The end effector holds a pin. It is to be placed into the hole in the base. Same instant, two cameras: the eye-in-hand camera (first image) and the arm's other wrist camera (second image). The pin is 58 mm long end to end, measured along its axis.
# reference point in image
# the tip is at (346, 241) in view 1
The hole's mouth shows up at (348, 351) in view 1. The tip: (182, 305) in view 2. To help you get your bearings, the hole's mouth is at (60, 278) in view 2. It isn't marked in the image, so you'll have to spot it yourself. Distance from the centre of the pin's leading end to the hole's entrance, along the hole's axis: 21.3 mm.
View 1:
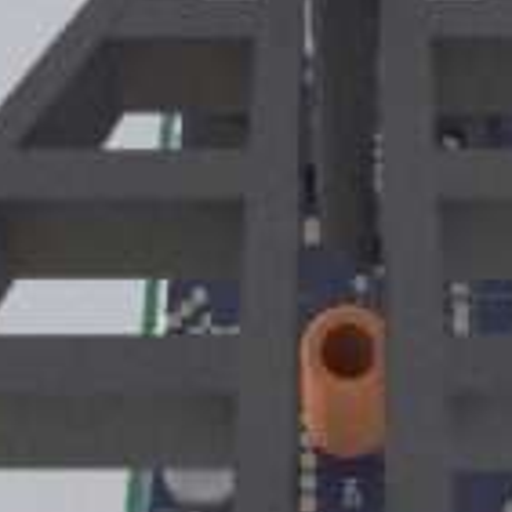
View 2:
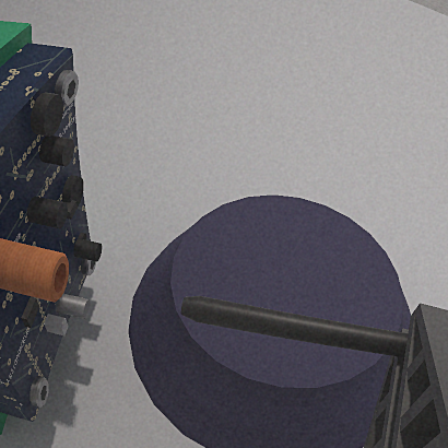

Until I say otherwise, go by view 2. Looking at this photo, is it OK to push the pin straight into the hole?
Yes. It's lined up and straight, so push it straight in.
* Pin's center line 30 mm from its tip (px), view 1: (343, 12)
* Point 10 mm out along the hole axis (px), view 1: (348, 301)
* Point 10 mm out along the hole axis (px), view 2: (115, 290)
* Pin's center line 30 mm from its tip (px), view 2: (369, 339)
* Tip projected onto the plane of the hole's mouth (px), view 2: (59, 278)
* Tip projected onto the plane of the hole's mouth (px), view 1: (346, 353)
